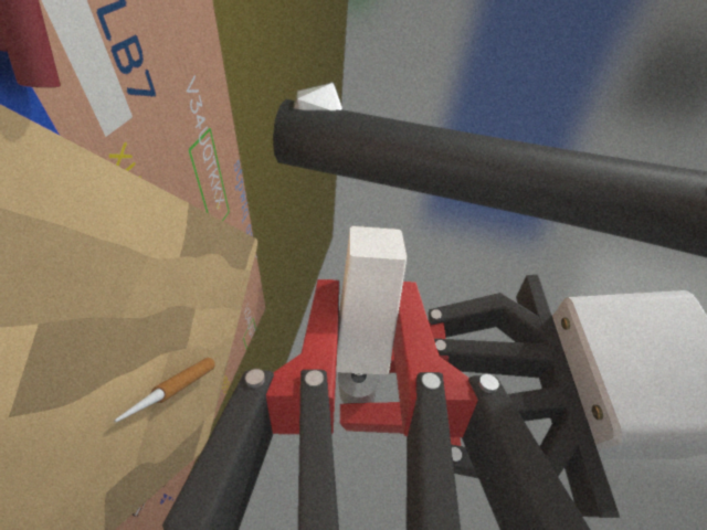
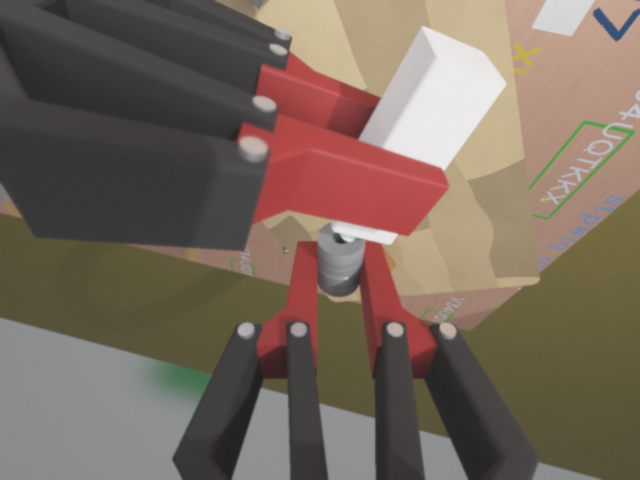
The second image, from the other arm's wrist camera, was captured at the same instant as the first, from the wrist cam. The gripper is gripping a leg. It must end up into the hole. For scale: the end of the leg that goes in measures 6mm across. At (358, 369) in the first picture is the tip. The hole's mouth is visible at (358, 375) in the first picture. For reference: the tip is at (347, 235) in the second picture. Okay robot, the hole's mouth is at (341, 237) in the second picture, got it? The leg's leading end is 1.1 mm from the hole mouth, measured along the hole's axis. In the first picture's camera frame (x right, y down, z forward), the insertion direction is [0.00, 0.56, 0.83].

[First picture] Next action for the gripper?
Swing the leg's tail end 4 degrees left and 19 degrees towards the camera, pivoting on its tip. Move the leg 2.2 mm towards the camera. Then slide it straight in.
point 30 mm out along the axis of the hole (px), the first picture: (359, 348)
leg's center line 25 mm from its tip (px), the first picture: (364, 327)
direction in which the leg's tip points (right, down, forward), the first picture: [-0.08, 0.80, 0.60]
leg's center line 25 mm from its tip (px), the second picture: (379, 184)
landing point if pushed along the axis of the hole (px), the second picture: (347, 237)
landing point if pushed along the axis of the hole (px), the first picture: (358, 370)
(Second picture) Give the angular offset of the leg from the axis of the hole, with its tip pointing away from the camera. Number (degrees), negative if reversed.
3
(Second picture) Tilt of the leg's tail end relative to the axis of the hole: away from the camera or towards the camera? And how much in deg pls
3 degrees towards
